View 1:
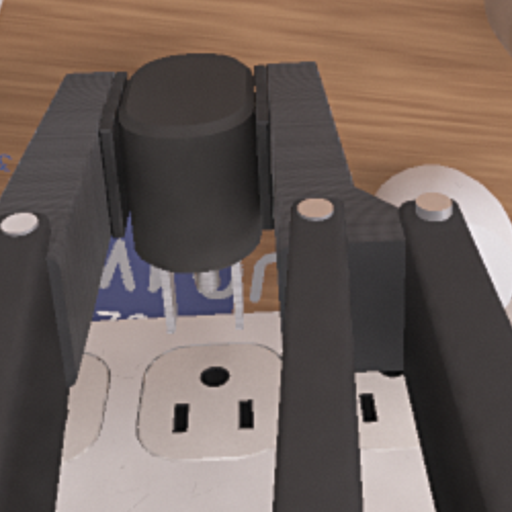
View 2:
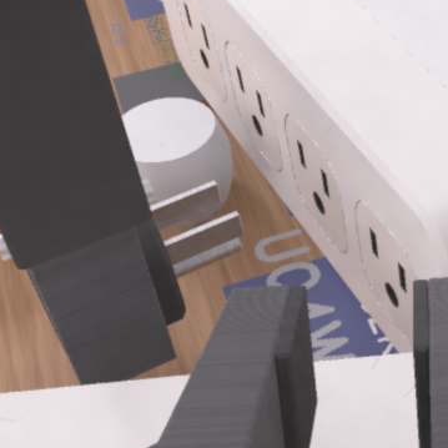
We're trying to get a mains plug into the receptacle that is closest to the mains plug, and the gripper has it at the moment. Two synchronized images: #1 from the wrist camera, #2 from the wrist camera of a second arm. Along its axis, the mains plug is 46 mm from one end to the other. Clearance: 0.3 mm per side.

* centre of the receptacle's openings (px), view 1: [214, 397]
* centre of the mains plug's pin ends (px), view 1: [207, 305]
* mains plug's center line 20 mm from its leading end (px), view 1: [199, 215]
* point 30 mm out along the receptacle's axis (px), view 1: [203, 272]
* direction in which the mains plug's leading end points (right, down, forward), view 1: [0.05, 0.92, 0.38]
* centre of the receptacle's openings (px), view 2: [315, 185]
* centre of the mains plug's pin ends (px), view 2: [234, 223]
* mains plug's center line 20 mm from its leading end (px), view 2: [154, 257]
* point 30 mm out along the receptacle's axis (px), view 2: [199, 232]
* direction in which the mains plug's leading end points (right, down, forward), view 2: [0.85, -0.41, 0.33]
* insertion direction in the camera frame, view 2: [0.85, -0.40, 0.34]
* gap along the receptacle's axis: 22 mm
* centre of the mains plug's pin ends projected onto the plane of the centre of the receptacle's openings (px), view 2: [316, 189]
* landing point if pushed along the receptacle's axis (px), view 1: [214, 392]

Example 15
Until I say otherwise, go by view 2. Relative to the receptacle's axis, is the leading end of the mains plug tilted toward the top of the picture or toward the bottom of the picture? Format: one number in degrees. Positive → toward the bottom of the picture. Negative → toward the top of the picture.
-1

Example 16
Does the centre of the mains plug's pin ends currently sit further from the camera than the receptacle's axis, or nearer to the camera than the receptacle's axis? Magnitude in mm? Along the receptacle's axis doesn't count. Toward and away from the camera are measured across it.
1 mm further

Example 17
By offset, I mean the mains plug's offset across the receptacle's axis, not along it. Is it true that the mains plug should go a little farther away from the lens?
No
